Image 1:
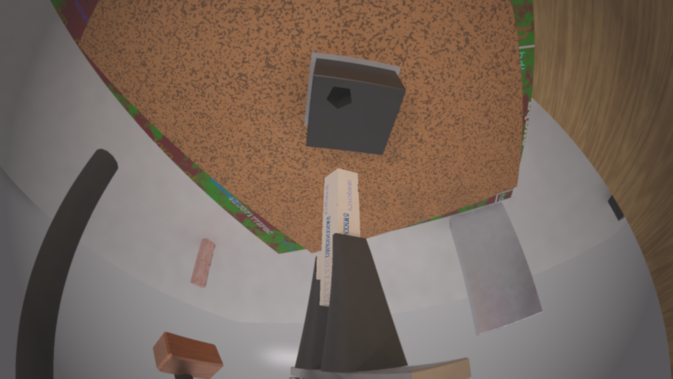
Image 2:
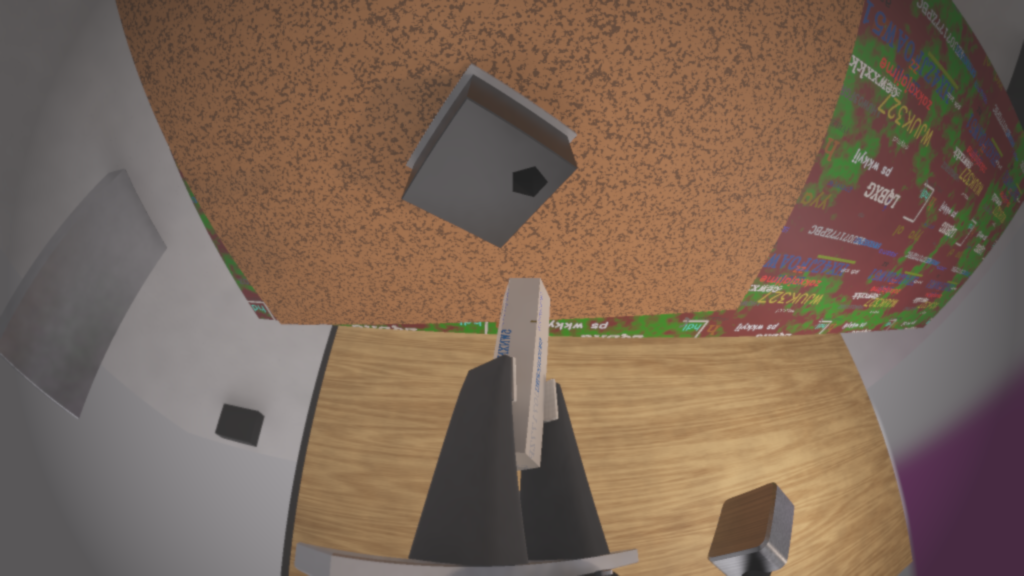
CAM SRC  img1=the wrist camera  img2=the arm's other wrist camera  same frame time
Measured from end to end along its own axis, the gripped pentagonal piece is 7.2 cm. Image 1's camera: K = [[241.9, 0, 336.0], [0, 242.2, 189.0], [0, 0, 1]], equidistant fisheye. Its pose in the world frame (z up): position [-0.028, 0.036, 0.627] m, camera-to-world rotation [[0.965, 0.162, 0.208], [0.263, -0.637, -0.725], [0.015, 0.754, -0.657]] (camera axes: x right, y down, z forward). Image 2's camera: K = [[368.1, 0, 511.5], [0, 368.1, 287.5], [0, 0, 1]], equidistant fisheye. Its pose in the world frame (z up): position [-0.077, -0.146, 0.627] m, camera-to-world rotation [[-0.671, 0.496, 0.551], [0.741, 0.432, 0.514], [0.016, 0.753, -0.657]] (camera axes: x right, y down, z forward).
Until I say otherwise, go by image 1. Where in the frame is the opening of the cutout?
(339, 97)
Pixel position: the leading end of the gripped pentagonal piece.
(342, 178)
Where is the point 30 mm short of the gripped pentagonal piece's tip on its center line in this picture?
(342, 225)
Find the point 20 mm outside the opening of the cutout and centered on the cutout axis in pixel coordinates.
(340, 108)
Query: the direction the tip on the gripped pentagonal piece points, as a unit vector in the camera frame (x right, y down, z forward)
[0.01, -0.84, 0.54]
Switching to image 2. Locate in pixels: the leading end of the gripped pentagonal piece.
(526, 292)
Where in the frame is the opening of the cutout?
(528, 182)
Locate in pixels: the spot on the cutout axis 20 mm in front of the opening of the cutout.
(530, 201)
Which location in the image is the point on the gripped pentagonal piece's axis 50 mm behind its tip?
(514, 399)
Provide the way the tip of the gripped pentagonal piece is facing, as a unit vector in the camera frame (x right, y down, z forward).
[0.11, -0.69, 0.72]
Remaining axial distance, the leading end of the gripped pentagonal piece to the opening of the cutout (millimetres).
90.3 mm
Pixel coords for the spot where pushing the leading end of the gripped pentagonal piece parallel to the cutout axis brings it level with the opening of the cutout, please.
(519, 176)
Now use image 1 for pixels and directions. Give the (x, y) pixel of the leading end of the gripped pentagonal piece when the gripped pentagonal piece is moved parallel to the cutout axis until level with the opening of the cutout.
(338, 103)
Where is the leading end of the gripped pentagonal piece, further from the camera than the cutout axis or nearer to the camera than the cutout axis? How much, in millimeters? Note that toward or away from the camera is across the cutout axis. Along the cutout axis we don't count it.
further, 6.5 mm
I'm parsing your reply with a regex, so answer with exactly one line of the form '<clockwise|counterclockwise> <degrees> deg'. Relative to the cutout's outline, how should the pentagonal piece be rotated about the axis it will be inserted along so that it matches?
counterclockwise 13 deg
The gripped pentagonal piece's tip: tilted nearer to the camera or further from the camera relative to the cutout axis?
nearer
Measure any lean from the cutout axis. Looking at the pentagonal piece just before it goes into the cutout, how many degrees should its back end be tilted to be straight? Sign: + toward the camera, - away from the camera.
+9°
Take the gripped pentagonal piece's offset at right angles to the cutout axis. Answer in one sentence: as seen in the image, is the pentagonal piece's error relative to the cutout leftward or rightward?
Its error is leftward.
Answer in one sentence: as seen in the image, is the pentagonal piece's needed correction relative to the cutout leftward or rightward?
Its needed correction is rightward.
